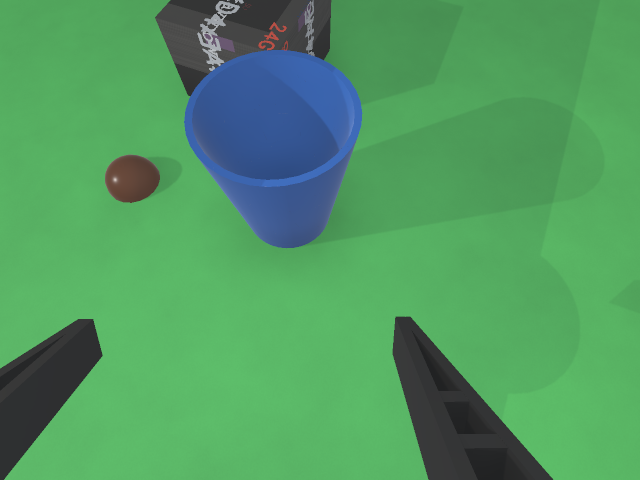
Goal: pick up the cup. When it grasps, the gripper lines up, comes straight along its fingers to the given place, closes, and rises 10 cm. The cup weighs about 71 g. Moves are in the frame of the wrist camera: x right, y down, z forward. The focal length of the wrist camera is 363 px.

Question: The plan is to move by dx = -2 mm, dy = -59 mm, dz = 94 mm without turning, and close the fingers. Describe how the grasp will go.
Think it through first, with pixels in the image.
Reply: Open fingertips: (203, 175) and (352, 175)
Their height above the table: 63 mm
Way in: clear.
The fingers overlap it by 41 mm from their tips.
Width at the pads: 70 mm
Once gripped, the pads press on it about 20° from head-on.
Weight: about 71 g
Center of mass: (283, 173)
The pads can hold that.
Answer: It's held firmly, and lifts cleanly.

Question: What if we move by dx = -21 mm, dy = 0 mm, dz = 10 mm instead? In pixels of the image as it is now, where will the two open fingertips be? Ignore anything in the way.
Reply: (49, 328) and (316, 326)

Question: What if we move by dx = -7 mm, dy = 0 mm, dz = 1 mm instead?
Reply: (72, 337) and (366, 334)

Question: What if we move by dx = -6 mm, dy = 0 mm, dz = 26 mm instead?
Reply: (127, 316) and (360, 314)

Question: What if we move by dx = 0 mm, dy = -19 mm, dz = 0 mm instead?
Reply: (98, 267) and (393, 265)
